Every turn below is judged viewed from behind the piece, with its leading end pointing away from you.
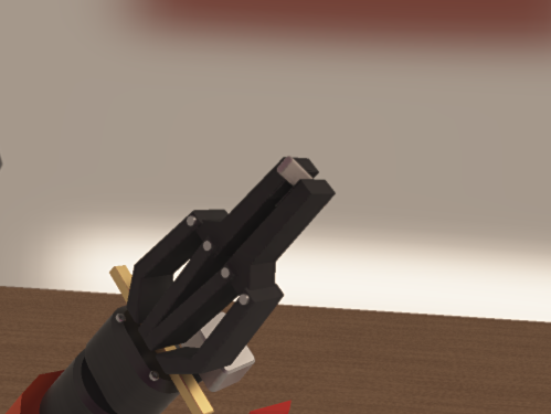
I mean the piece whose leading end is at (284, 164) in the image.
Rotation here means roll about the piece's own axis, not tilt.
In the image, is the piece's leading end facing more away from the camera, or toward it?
Toward

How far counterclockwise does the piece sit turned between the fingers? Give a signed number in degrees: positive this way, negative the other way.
-12
